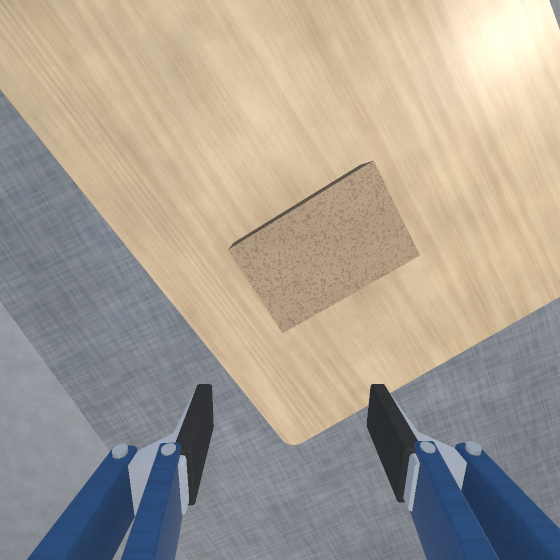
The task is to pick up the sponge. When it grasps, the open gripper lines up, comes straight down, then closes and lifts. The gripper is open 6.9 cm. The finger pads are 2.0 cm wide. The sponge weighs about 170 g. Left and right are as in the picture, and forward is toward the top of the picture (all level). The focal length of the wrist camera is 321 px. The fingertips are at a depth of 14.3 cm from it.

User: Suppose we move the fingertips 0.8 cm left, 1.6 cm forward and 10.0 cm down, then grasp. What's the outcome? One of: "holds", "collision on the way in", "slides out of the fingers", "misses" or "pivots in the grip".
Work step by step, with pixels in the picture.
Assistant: Open fingertips: (225, 299) and (319, 300)
Their height above the table: 1.1 cm
Way in: a finger hits the sponge at (324, 293).
Answer: collision on the way in
